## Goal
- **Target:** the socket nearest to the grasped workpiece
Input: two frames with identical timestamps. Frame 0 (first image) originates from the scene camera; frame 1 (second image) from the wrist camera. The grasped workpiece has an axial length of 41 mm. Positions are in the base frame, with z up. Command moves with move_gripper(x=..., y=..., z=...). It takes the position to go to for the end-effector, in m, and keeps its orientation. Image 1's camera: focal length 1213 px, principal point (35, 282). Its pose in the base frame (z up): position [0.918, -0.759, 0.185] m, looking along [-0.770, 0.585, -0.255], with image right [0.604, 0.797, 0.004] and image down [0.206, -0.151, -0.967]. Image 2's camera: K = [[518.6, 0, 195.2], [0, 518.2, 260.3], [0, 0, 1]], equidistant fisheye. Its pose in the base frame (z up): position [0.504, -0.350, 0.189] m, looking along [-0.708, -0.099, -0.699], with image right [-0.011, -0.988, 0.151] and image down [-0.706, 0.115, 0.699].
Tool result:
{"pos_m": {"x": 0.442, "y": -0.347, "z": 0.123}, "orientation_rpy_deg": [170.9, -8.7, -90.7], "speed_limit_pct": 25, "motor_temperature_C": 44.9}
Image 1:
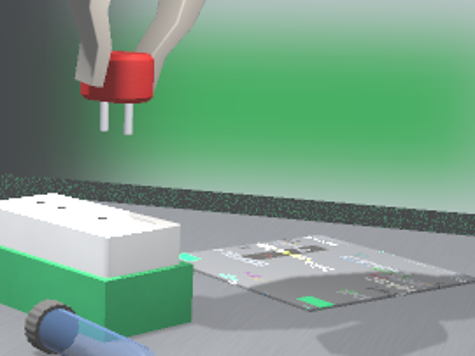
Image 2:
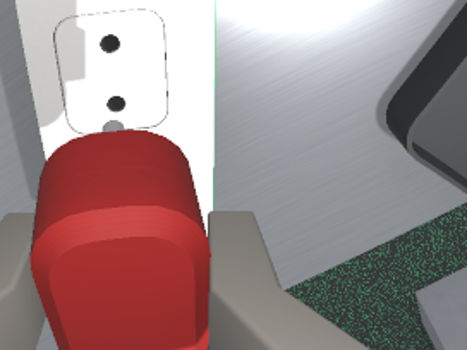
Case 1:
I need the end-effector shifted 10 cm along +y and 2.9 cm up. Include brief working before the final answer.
Now at {"x": 0.442, "y": -0.347, "z": 0.123}
Move by {"x": 0.000, "y": 0.100, "z": 0.029}
x: 0.442 + 0.000 = 0.442
y: -0.347 + 0.100 = -0.247
z: 0.123 + 0.029 = 0.152
So: move_gripper(x=0.442, y=-0.247, z=0.152)
